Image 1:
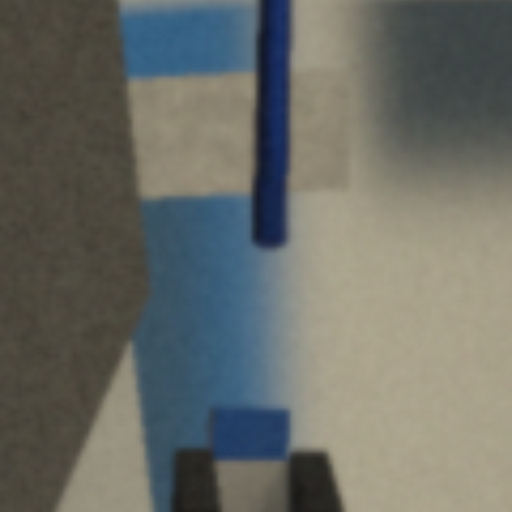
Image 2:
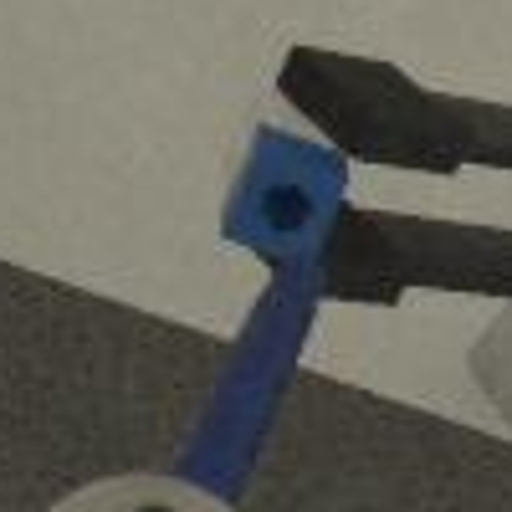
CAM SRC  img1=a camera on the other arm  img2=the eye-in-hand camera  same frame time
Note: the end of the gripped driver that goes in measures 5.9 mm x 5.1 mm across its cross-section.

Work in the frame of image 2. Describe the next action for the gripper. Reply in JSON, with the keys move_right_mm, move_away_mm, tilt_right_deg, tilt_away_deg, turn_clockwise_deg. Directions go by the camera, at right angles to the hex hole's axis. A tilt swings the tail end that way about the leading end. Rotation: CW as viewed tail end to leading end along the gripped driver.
{"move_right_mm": -1.2, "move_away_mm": 2.8, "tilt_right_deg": 9, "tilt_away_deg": 7, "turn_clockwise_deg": -3}
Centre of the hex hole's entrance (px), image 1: (247, 407)
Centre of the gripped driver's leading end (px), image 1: (268, 244)
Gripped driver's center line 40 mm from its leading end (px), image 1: (274, 27)
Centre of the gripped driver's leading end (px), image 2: (300, 277)
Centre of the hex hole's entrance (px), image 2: (285, 208)
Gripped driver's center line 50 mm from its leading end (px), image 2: (215, 456)
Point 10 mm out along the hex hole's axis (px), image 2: (286, 243)
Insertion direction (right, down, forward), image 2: [-0.02, -0.26, 0.96]
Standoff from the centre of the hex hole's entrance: 26.1 mm
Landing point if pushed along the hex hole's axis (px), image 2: (294, 185)
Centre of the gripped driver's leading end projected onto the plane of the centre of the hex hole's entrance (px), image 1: (266, 408)
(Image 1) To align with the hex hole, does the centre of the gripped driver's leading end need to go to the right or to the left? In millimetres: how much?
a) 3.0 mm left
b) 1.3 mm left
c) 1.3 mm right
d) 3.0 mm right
a
